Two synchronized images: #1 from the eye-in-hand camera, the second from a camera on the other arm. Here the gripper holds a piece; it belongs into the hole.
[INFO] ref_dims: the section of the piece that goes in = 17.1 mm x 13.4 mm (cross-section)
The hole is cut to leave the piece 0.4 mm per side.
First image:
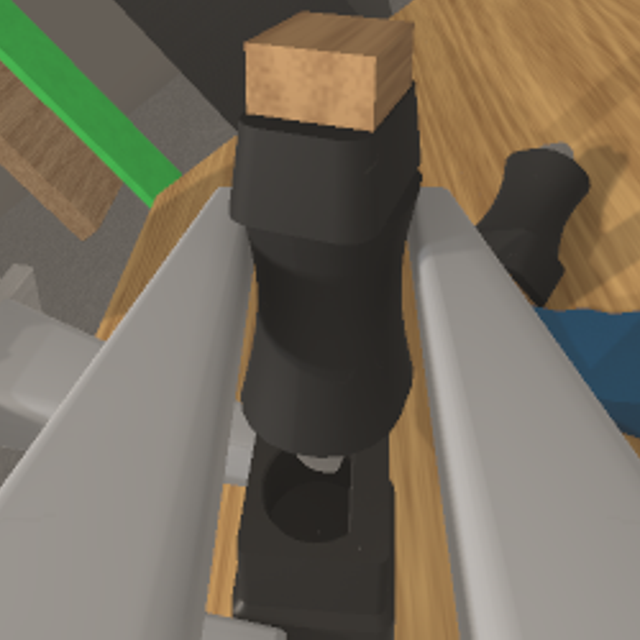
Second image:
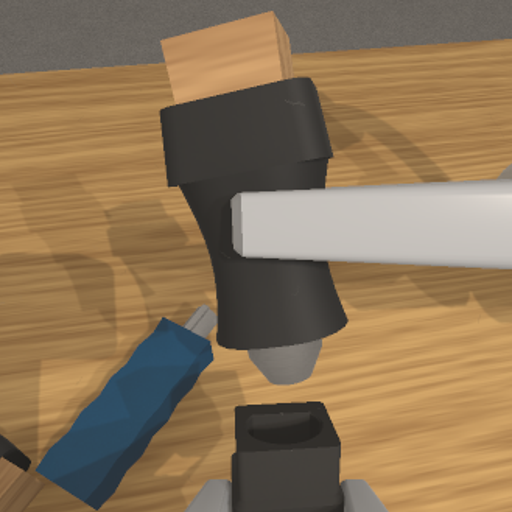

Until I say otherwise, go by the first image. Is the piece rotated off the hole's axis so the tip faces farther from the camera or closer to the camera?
closer
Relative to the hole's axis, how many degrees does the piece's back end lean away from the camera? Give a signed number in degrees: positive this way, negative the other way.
10
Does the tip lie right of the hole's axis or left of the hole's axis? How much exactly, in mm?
right, 1.7 mm
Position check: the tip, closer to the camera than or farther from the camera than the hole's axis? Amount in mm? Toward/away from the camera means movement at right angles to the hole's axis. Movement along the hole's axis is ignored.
closer, 1.9 mm
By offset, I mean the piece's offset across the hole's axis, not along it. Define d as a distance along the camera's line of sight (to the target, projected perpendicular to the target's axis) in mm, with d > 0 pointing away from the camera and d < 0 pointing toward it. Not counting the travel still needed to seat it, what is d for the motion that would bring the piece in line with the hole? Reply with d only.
1.9
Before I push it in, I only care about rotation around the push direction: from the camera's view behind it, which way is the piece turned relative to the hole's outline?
Clockwise
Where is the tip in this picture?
[328, 444]
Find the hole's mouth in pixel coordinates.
[317, 484]
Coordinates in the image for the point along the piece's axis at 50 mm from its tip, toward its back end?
[332, 146]
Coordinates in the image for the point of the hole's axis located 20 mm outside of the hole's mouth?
[317, 397]
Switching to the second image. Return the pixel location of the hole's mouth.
[283, 424]
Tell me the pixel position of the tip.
[290, 375]
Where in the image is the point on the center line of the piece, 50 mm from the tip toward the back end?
[247, 141]
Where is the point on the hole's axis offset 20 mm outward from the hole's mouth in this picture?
[283, 345]
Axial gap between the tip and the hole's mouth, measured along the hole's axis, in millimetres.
11.8 mm
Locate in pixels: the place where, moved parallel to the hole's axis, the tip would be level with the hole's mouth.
[290, 420]
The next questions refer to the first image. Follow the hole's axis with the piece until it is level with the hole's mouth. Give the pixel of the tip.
[328, 495]
